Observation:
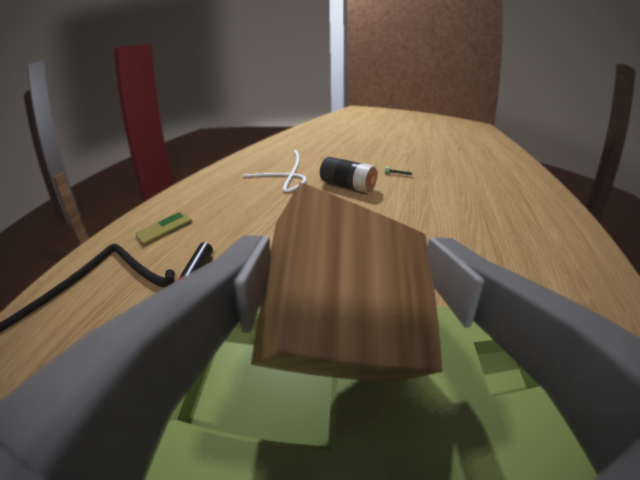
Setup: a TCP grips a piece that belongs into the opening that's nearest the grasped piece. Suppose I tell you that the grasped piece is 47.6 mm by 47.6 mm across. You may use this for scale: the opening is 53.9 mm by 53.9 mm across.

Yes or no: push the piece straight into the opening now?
No. Tilt the piece's top 22 deg left and 28 deg farther from the camera, pivoting on its lower end. Roll it 5 deg clockwise, as seen from its top. Shift the piece 2.86 cm left and 0.50 cm closer to the camera. Then slide it straight in.
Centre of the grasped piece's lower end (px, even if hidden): x=333, y=304
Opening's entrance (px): x=260, y=369
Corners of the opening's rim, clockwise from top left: x=217, y=311, x=334, y=320, x=327, y=444, x=174, y=418
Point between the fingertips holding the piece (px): x=350, y=256
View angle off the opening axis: 32 deg
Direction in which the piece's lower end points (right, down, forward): [-0.44, 0.50, 0.75]
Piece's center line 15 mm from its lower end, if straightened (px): x=333, y=269
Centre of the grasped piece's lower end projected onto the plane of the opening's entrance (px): x=332, y=348
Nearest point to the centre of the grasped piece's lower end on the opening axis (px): x=245, y=327
